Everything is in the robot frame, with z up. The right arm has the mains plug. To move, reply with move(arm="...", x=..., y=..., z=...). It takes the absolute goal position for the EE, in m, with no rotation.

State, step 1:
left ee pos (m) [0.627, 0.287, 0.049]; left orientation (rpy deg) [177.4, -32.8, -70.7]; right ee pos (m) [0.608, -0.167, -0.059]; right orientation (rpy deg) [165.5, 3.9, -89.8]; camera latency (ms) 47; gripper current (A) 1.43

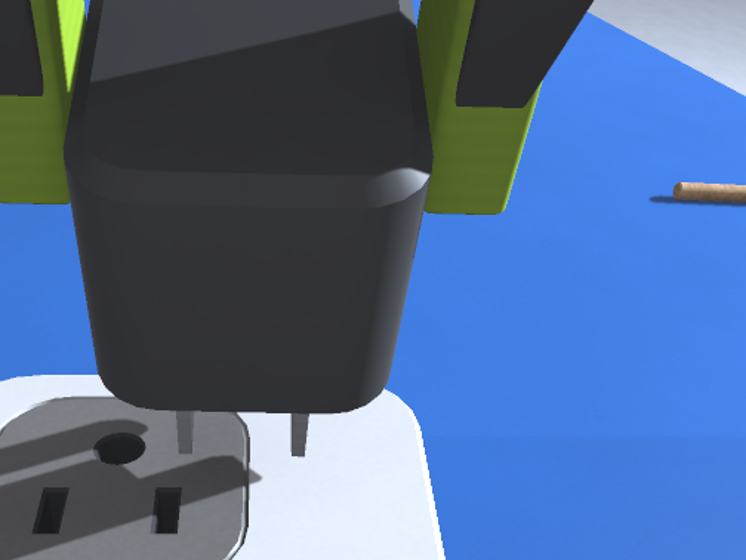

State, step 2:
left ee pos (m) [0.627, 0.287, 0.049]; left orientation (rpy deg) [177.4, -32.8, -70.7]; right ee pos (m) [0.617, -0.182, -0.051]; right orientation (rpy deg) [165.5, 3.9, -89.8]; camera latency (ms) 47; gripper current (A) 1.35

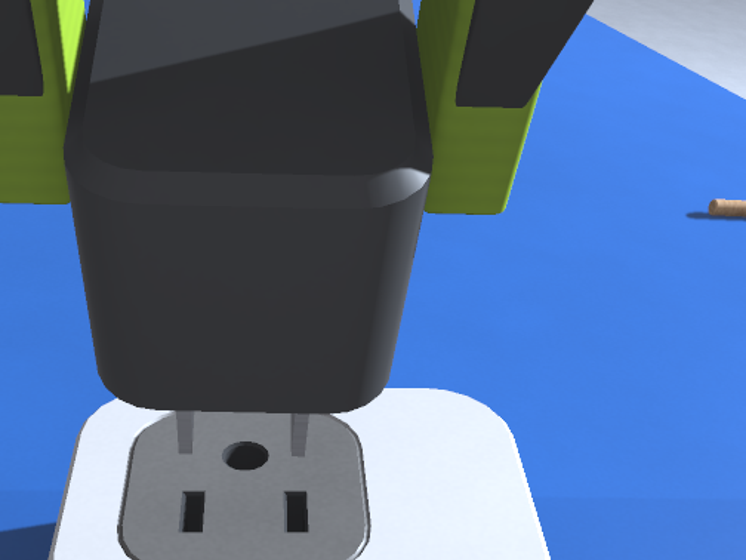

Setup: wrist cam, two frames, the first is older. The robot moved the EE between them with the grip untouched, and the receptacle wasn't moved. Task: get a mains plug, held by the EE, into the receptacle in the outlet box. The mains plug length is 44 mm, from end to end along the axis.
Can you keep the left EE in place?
move(arm="left", x=0.627, y=0.287, z=0.049)
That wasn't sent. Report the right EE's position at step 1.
[0.608, -0.167, -0.059]
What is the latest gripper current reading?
1.35 A
